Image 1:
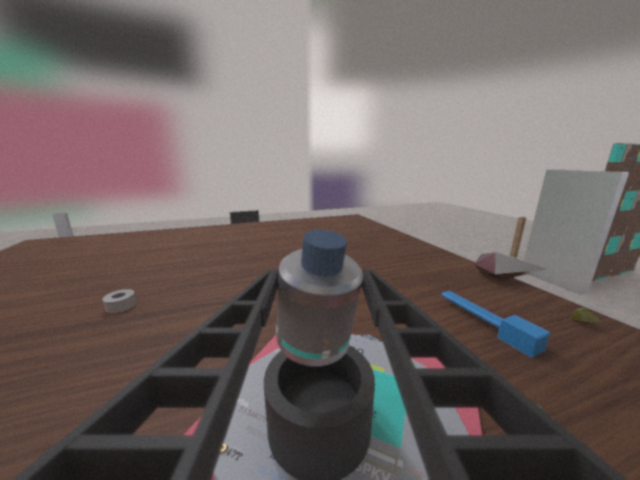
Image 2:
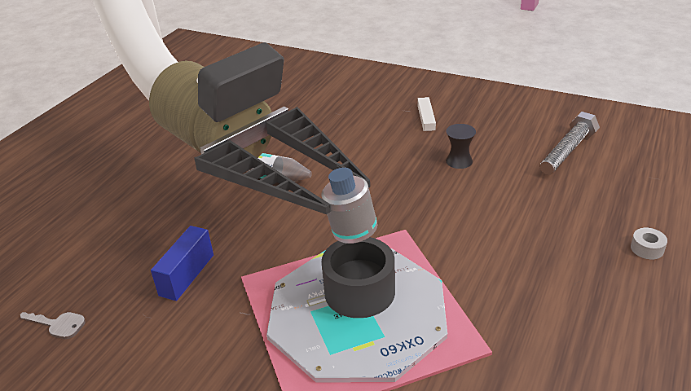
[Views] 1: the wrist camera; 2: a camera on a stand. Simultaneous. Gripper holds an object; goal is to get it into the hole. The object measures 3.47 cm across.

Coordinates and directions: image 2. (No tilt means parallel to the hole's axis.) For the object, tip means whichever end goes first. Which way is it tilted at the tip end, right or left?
right

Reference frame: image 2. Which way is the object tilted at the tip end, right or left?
Right

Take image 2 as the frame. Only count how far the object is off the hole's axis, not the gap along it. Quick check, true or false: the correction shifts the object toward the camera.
True

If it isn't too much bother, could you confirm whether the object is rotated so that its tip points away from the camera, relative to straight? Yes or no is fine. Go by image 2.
No

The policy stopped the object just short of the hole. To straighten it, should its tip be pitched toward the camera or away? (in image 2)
Its tip should be pitched away from the camera.

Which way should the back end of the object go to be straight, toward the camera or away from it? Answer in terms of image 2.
Toward the camera, by 2°.
